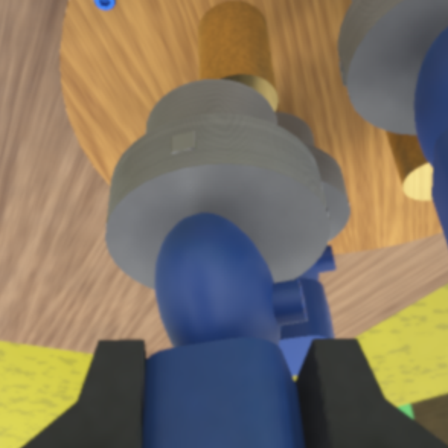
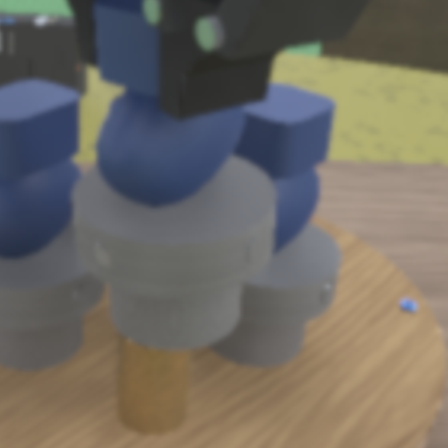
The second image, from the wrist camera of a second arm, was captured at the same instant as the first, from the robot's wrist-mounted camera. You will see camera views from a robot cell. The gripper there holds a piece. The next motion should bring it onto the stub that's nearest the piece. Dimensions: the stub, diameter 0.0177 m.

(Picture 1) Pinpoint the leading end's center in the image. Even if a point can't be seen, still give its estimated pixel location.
(211,132)
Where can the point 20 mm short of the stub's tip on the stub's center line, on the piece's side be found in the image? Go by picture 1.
(244,172)
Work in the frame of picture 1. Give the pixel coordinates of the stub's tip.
(238,104)
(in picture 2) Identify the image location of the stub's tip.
(156,325)
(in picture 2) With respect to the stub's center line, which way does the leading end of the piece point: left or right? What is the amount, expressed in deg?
right, 3°
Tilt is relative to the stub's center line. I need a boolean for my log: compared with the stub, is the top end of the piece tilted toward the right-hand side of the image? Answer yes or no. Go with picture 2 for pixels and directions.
no
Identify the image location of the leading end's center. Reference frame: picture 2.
(175,310)
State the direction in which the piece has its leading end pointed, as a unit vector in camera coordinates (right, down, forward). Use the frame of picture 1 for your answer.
[-0.01, -0.77, 0.64]
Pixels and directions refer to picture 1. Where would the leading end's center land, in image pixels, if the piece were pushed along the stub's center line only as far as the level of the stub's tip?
(210,106)
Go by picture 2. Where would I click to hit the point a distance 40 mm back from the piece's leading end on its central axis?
(173,145)
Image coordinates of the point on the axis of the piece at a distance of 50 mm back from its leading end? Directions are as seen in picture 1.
(222,342)
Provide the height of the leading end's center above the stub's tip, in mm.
8 mm
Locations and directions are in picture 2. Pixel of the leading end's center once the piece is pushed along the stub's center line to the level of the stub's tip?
(173,339)
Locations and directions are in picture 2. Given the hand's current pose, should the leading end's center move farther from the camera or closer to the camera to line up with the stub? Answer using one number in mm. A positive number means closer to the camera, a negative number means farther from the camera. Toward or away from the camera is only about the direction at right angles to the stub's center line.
-5
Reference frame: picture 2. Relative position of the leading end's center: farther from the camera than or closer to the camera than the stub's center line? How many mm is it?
closer, 5 mm
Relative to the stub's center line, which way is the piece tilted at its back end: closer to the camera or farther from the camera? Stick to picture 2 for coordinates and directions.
closer
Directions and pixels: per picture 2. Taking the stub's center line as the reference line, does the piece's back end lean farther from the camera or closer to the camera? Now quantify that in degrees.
closer, 2°
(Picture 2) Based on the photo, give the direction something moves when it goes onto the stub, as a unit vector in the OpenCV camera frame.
[-0.02, 0.77, 0.64]
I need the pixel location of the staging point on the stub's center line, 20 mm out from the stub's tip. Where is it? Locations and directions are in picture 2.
(160,250)
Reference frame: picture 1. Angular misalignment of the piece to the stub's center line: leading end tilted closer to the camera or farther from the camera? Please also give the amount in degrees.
farther, 4°
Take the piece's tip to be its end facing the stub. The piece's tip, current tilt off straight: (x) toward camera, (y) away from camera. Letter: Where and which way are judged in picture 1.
y
